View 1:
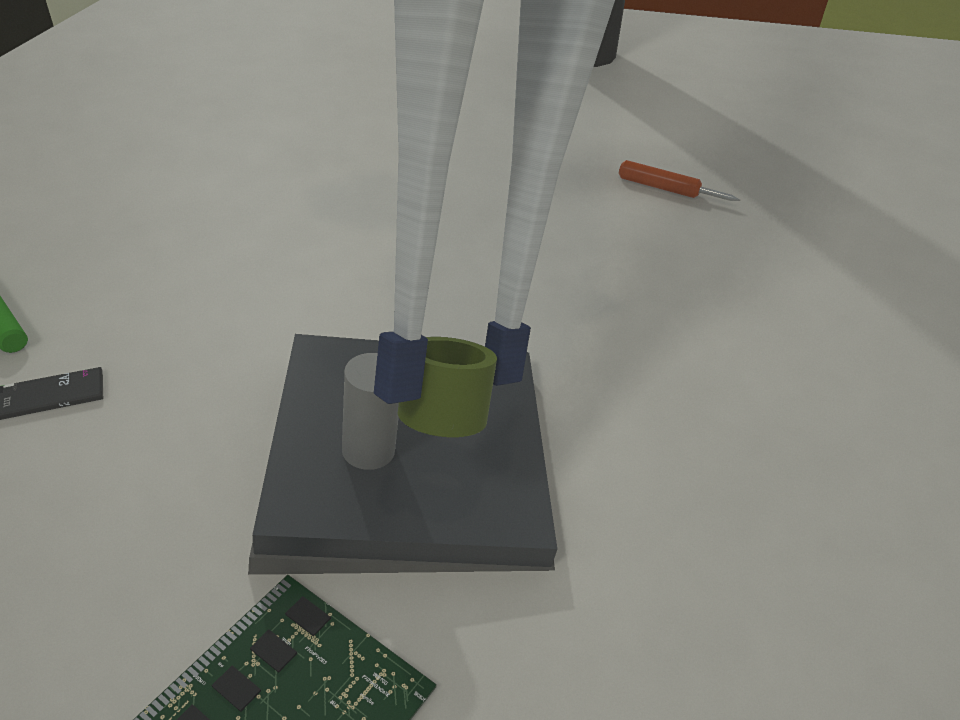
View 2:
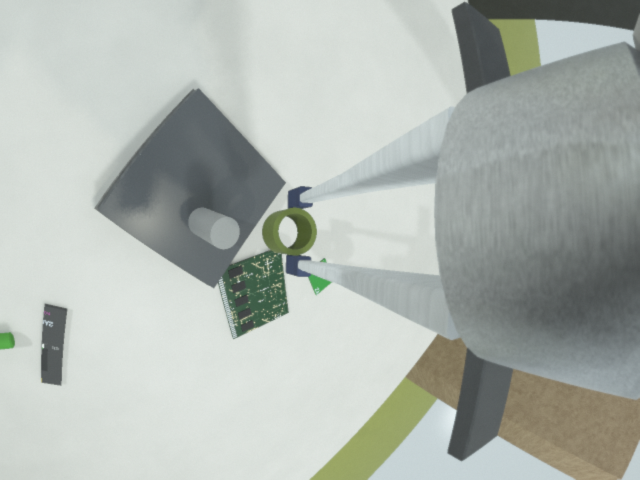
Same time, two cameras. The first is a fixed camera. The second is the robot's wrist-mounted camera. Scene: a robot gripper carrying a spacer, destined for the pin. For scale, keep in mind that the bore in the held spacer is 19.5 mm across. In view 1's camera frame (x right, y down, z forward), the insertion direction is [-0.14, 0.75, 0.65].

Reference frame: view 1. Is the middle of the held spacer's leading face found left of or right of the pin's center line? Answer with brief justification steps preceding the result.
Leading end at (442, 417), pin at (374, 371)
Gap along the axis ≈ 8.5 mm
Pushed straight on, it lands at (439, 437)
Its miss has a component of 71.9 px right
Scale that way ≈ 3.27 px/mm
Offset = 71.9 / 3.27 = 22.0 mm
Answer: right
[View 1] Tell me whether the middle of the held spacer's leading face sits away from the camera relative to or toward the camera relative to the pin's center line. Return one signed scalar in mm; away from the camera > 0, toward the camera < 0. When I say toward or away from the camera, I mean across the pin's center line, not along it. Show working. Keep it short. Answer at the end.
View 1: leading end at (442, 417), pin at (374, 371)
View 2: leading end at (282, 232), pin at (225, 233)
Let g be the gap along the axis, d the offset away from view 1's camera, and s the offset to the right in view 1
s ≈ 22.0 mm
In view 1 it looks -11.9 mm out along the axis: 0.74 g + 0.67 d - 0.04 s = -11.9
In view 2 it looks 30.4 mm out along the axis: 0.49 g - 0.85 d + 0.2 s = 30.4
Solving: g = 8.4 mm, d = -25.7 mm
Answer: -25.7
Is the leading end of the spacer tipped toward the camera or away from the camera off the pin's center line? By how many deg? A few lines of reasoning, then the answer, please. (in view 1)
Leading end at (442, 417)
20 mm back along its center line: (451, 352)
If it were straight, that would be at (450, 366)
The difference has a component of 17.2 px away from the camera
At about 2.38 px/mm, that's 17.2 / 2.38 = 7.2 mm
Its rear end leans asin(7.2 / 20) = 21° that way, so its leading end points toward the camera
Answer: 21 degrees toward
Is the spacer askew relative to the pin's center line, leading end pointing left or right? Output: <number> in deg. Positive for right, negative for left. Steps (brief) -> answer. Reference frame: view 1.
Leading end at (442, 417)
20 mm back along its center line: (451, 352)
If it were straight, that would be at (450, 366)
The difference has a component of 0.3 px right
At about 3.63 px/mm, that's 0.3 / 3.63 = 0.1 mm
Its rear end leans asin(0.1 / 20) = 0° that way
Answer: 0
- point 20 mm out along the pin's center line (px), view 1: (377, 322)
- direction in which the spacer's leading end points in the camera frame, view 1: [-0.14, 0.93, 0.33]
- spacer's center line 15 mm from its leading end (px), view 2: (291, 231)
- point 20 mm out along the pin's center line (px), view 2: (242, 241)
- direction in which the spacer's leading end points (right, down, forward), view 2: [-0.47, -0.01, 0.89]
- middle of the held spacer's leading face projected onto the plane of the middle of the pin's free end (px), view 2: (274, 229)
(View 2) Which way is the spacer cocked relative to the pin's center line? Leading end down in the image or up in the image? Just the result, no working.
down
